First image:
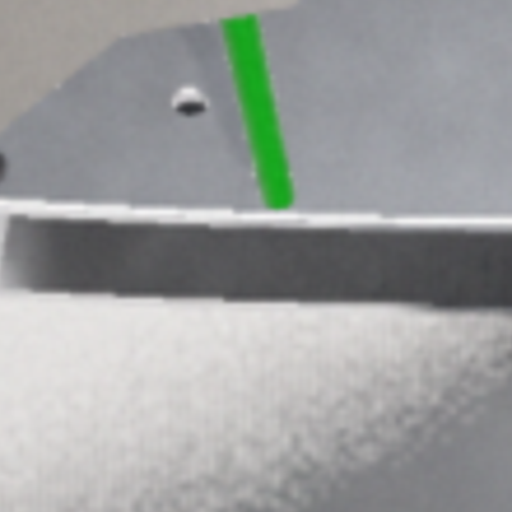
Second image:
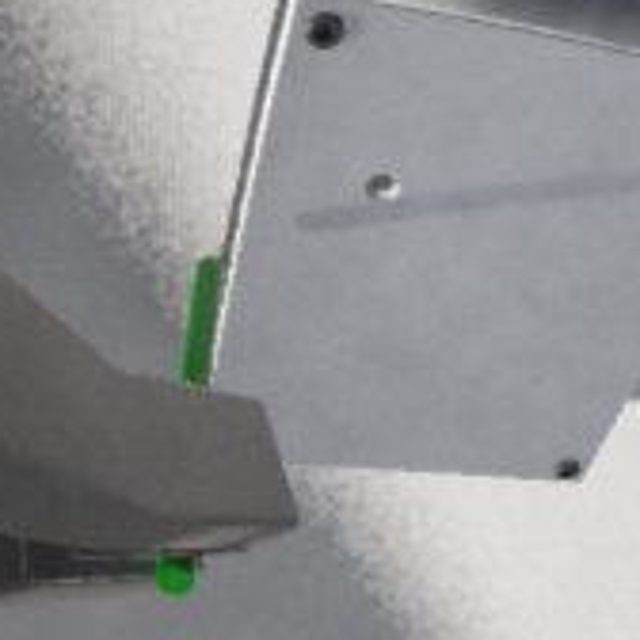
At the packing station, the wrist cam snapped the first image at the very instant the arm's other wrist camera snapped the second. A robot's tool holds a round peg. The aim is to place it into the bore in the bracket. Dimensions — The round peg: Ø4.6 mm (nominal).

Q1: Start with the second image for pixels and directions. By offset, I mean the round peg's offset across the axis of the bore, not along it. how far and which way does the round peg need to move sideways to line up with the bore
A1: 27.6 mm right

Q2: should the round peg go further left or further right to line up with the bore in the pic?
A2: further right

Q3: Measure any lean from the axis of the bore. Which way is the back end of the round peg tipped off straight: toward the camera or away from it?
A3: The back end is tipped toward the camera.

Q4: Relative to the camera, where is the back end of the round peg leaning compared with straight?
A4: Toward the camera

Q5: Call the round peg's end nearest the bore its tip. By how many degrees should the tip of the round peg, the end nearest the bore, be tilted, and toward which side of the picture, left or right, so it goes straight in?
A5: 3° to the left

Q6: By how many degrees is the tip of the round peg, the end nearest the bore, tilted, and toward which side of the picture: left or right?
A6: 3° to the right

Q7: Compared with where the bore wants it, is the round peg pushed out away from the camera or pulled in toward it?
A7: Pushed out

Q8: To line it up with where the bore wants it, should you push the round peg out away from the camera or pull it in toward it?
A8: Pull in

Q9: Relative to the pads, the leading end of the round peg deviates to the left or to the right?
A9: Left
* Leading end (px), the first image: (278, 196)
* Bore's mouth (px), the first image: (190, 102)
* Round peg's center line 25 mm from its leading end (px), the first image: (247, 60)
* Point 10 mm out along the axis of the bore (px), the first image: (188, 49)
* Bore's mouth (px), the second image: (382, 187)
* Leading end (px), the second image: (210, 268)
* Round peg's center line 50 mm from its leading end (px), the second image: (183, 489)
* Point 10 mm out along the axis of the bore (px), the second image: (387, 227)
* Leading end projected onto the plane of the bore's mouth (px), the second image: (211, 231)
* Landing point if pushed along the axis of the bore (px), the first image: (278, 242)

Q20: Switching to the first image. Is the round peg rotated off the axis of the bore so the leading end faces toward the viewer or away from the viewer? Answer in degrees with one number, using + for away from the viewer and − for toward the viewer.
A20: 4

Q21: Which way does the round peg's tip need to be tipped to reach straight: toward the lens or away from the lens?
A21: Toward the lens, by 4°.
